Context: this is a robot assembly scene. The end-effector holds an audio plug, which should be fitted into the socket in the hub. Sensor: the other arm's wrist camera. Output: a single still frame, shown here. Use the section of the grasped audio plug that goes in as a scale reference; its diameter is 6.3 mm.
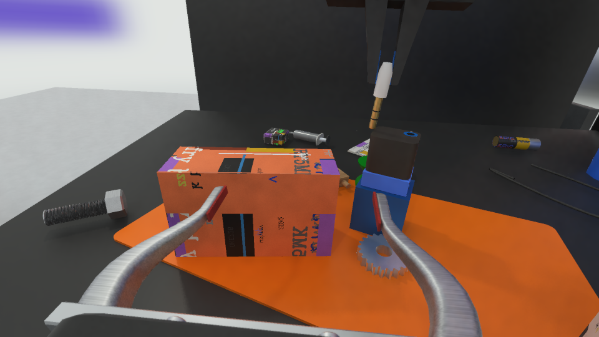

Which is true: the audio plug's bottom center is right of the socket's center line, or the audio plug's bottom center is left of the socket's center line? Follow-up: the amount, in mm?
Left, 33.9 mm

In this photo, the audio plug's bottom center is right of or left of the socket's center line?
Left

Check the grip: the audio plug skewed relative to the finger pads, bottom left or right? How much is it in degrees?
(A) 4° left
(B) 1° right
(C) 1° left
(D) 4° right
A

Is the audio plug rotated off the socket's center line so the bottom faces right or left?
Left

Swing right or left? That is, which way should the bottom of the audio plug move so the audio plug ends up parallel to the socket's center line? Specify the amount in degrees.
Right, 4°

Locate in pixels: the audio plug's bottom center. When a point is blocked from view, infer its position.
x=372, y=128

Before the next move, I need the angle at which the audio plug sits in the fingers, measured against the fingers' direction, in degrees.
17°

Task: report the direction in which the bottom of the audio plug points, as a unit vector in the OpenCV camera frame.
[-0.09, 0.84, 0.53]

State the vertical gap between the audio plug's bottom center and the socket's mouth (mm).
1.9 mm

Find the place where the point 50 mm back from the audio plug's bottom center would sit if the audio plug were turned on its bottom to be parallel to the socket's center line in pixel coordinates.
x=381, y=70

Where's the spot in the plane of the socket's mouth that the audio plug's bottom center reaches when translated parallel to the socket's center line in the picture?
x=371, y=130

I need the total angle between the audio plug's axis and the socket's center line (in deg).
6°
